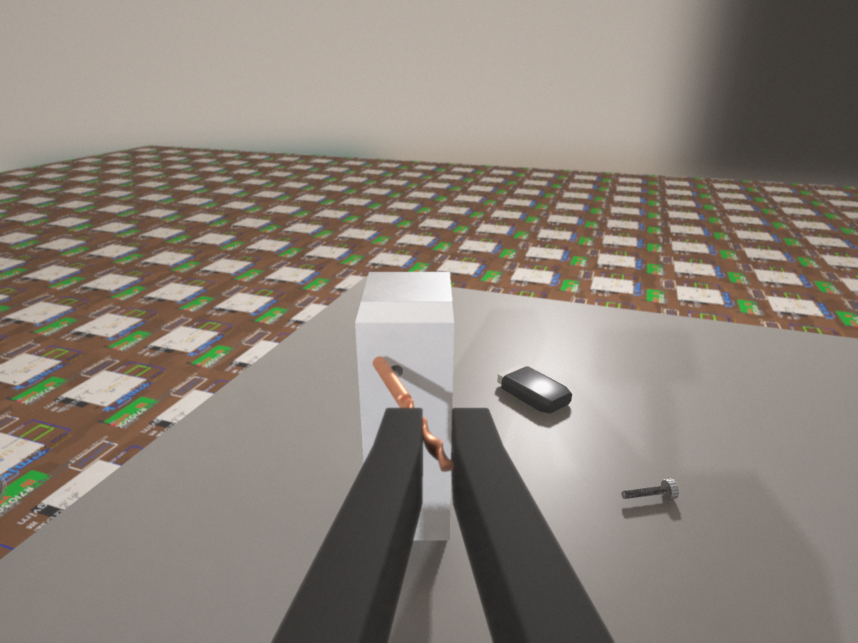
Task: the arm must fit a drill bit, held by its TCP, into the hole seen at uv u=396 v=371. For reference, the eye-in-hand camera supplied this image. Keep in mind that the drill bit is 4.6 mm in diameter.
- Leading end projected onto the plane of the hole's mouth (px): (379, 355)

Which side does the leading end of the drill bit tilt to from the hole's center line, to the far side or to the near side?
Far side

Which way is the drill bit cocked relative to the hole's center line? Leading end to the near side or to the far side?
Far side

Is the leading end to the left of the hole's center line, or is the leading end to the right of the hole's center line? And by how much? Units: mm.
6 mm left
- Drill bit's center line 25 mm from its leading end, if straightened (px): (372, 402)

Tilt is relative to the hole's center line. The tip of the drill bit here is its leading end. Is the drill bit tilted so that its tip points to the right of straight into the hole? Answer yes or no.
no

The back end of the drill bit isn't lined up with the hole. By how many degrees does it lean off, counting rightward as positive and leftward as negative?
+20°
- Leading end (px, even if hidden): (378, 361)

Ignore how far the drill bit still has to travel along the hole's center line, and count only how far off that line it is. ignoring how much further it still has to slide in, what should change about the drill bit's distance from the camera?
make it farther

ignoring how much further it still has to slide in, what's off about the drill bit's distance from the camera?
it's too close
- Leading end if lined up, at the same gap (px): (395, 378)
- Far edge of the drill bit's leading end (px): (378, 366)
